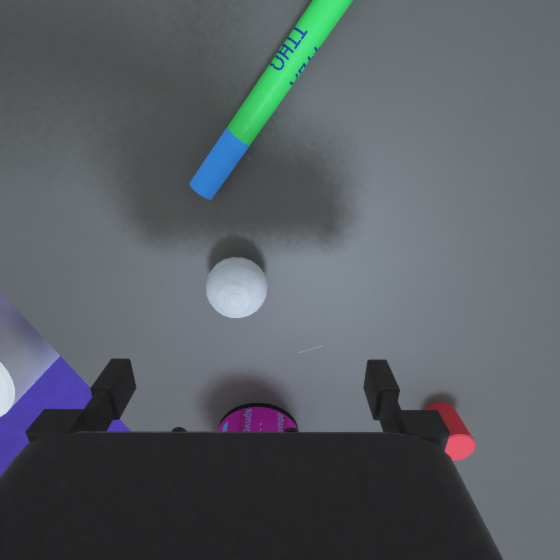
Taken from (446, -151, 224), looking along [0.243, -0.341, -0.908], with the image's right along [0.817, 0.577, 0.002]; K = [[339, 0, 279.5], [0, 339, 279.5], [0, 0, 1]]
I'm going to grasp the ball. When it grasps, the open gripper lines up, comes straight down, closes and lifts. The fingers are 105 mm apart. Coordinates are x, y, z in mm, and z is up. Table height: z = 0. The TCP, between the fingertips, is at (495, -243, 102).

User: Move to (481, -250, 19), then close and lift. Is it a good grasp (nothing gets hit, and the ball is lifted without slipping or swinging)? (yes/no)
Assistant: yes
